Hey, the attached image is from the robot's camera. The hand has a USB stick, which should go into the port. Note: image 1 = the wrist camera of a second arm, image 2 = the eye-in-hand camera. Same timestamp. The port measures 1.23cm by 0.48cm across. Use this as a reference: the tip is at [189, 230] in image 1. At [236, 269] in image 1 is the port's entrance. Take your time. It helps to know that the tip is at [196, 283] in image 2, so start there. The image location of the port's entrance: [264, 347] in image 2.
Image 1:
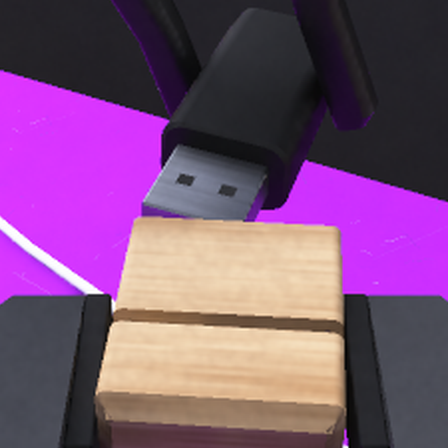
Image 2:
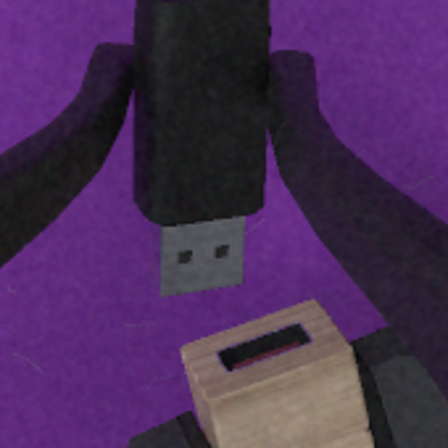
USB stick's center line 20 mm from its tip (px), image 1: [242, 132]
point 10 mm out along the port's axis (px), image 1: [242, 206]
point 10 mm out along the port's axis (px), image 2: [249, 287]
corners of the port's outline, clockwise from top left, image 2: [216, 352], [299, 322], [312, 341], [227, 372]
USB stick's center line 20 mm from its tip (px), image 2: [199, 150]
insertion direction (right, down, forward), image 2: [0.25, 0.91, 0.33]
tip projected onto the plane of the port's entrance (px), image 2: [212, 345]
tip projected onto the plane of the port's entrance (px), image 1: [179, 296]

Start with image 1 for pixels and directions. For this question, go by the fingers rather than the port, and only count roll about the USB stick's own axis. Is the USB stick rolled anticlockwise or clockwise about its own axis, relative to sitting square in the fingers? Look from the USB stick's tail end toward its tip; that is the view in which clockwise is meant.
anticlockwise

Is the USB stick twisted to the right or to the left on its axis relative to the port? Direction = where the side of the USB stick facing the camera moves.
right

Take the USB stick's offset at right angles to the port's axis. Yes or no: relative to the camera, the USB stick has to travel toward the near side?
Yes

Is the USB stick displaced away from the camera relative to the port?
Yes

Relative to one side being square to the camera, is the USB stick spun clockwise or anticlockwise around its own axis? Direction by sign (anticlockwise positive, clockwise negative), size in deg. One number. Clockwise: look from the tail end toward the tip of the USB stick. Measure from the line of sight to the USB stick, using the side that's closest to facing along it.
-19

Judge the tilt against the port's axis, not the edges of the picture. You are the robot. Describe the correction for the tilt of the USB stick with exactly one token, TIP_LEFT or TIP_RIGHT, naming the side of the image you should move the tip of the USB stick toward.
TIP_RIGHT

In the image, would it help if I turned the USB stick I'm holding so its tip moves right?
Yes
